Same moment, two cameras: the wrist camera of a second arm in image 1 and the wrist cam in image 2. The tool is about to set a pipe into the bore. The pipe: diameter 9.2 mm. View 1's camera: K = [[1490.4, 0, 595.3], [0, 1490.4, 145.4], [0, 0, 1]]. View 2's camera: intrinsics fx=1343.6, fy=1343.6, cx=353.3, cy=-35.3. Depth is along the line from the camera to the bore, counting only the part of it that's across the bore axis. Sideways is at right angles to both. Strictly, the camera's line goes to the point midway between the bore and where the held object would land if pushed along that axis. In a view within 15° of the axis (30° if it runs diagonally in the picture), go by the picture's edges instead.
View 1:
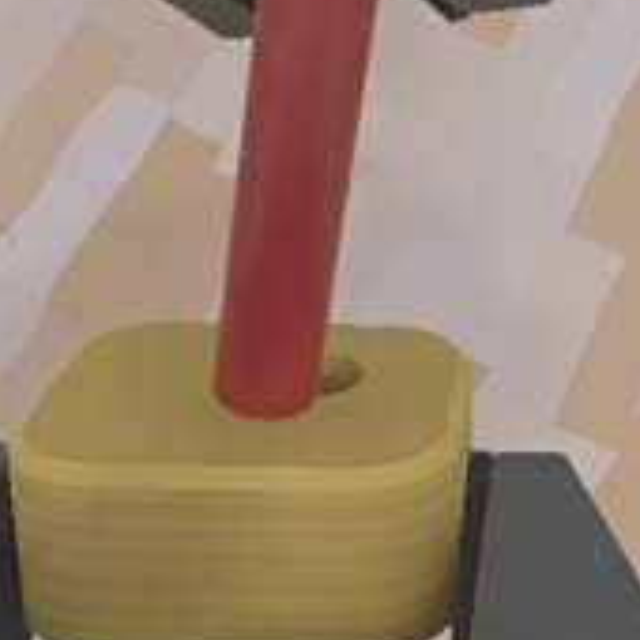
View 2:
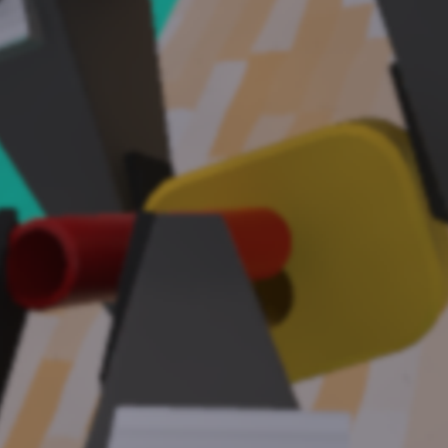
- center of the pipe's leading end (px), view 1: [264, 387]
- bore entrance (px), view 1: [311, 374]
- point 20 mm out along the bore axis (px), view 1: [304, 169]
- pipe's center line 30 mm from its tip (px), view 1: [306, 82]
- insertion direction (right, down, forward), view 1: [-0.03, 0.95, 0.30]
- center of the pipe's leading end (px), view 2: [260, 242]
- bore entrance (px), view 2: [259, 294]
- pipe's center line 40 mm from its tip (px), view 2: [81, 260]
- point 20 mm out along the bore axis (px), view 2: [214, 325]
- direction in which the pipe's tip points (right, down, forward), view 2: [0.40, 0.14, 0.90]
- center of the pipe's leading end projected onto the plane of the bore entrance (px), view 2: [264, 240]
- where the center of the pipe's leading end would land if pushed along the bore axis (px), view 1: [265, 406]
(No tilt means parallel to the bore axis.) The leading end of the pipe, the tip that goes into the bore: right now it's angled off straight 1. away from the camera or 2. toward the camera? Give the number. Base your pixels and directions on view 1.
1
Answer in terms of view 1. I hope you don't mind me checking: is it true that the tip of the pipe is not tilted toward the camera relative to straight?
Yes
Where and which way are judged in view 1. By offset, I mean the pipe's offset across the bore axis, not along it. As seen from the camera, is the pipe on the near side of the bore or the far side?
near
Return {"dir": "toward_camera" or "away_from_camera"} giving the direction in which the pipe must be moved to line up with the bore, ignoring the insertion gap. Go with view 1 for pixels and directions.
{"dir": "away_from_camera"}
